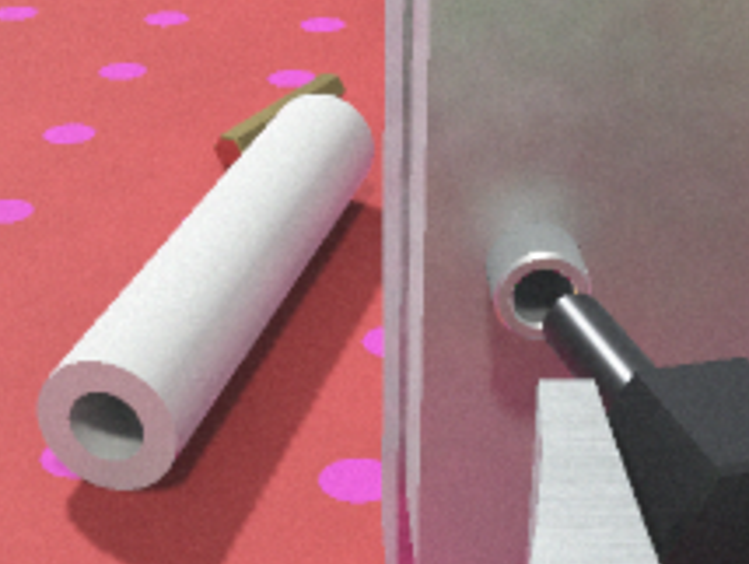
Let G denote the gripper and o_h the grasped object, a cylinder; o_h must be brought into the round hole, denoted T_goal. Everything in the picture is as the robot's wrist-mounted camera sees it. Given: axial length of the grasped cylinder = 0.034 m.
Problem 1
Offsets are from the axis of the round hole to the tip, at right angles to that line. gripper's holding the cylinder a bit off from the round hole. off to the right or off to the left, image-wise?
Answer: to the right
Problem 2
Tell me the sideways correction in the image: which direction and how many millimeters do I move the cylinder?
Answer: Left, 1.7 mm
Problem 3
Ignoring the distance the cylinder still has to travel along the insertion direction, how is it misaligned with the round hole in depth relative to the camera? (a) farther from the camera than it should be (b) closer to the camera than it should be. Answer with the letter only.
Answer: b
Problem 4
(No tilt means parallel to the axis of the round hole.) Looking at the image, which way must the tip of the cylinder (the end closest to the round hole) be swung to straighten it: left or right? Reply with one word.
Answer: right
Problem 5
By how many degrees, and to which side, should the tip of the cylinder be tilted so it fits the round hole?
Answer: 12° to the right
